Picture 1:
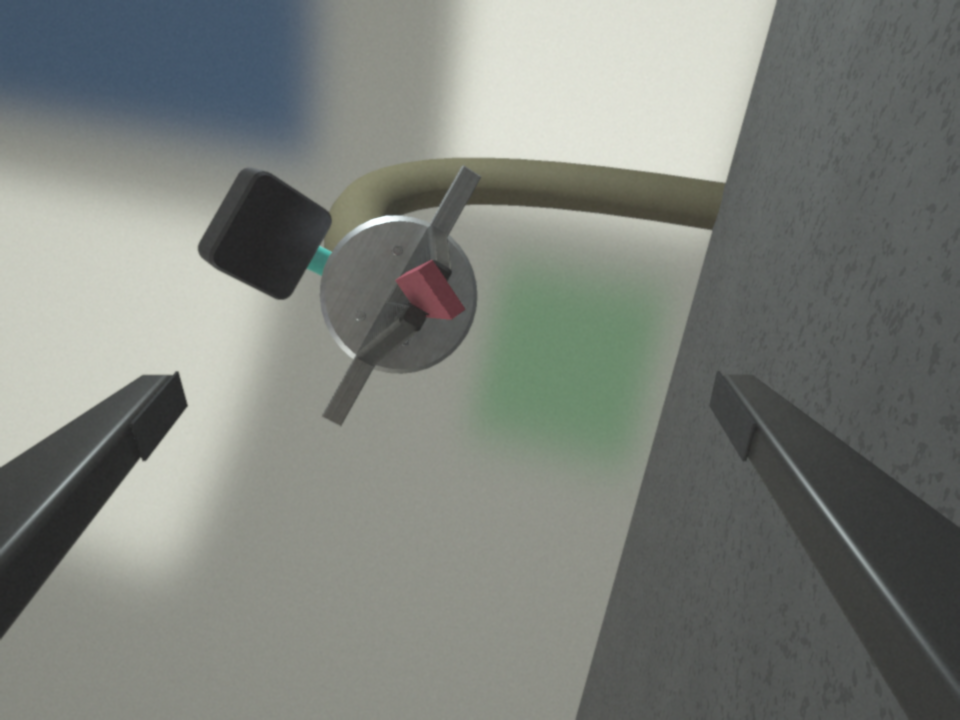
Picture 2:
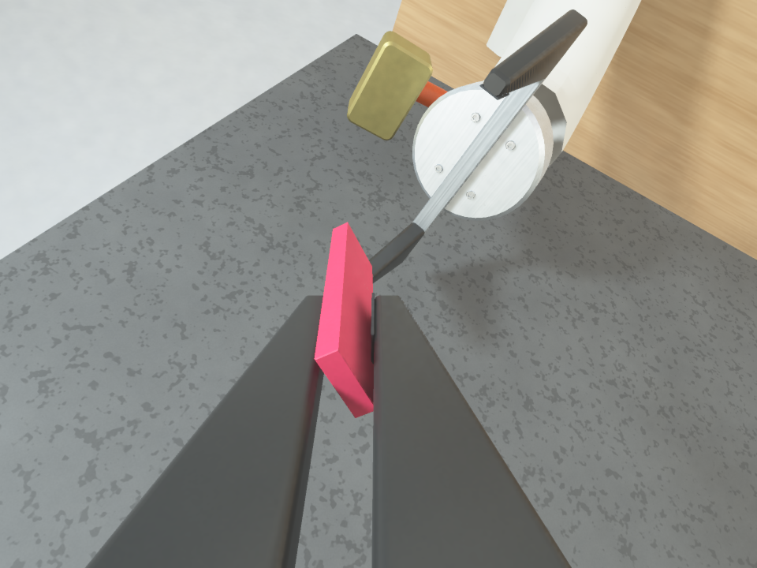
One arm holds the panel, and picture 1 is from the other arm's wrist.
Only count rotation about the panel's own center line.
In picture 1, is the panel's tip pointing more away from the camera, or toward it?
toward
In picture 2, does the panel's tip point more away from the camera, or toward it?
away
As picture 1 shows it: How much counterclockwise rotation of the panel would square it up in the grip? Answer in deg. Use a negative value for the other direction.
26
